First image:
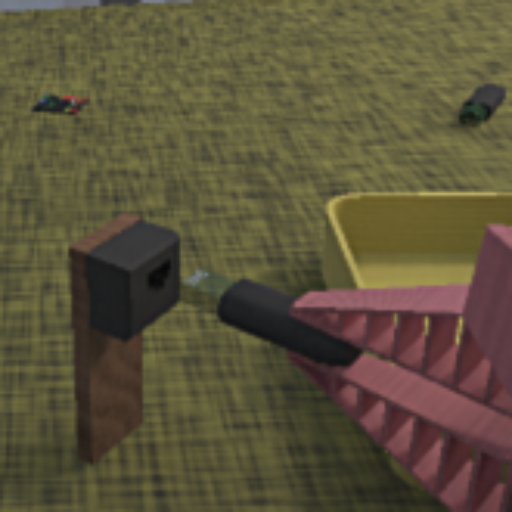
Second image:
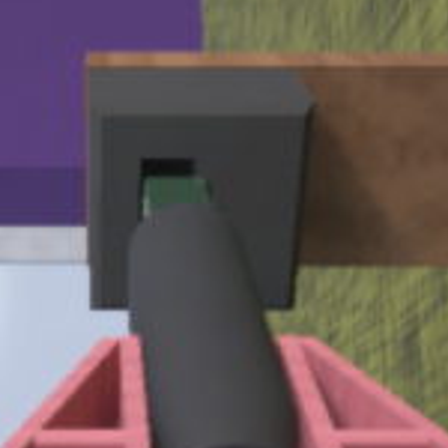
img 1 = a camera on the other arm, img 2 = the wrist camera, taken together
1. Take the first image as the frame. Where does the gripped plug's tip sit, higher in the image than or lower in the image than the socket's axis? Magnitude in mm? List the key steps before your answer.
Tip at (190, 283), socket at (159, 275)
Gap along the axis ≈ 10.8 mm
Pushed straight in, it lands at (162, 273)
Its miss has a component of 3.2 px up in the image
Scale that way ≈ 3.12 px/mm
Offset = 3.2 / 3.12 = 1.0 mm
Answer: higher, 1.0 mm

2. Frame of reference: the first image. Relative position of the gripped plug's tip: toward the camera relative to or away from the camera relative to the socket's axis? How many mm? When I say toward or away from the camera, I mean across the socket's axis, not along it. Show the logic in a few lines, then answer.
The first image: tip at (190, 283), socket at (159, 275)
The second image: tip at (172, 223), socket at (166, 203)
Let g be the gap along the axis, d the offset away from the first image's camera, and s the offset downward in the first image
s ≈ -1.0 mm
In the first image it looks 10.0 mm out along the axis: 0.87 g + 0.5 d = 10.0
In the second image it looks 2.5 mm out along the axis: 0.37 g - 0.63 d + 0.68 s = 2.5
Solving: g = 10.8 mm, d = 1.3 mm
Answer: away, 1.3 mm
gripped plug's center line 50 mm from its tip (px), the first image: (340, 341)
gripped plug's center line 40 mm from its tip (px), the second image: (208, 410)
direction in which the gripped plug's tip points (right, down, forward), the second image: [0.00, -0.45, 0.89]
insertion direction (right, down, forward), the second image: [0.00, -0.45, 0.89]
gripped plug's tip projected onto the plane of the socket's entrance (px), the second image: (166, 190)

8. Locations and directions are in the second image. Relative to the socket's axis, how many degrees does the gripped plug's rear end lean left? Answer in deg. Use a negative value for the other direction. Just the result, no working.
0

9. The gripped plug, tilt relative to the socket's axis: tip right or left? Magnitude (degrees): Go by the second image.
0°
